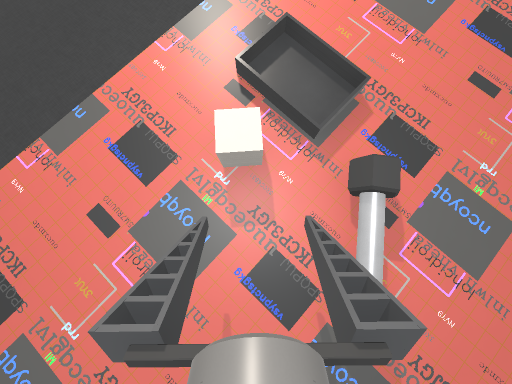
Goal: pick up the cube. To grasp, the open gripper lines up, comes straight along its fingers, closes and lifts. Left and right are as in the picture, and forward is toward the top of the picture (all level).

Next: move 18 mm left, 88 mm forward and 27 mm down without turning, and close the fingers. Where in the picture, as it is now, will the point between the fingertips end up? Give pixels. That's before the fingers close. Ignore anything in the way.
(240, 140)

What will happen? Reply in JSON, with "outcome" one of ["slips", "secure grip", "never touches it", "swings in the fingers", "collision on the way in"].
{"outcome": "secure grip"}

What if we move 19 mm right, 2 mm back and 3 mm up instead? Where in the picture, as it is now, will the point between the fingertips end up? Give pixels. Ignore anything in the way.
(278, 223)

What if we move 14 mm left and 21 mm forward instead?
(240, 196)

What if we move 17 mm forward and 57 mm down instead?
(256, 207)

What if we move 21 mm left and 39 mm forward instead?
(232, 178)
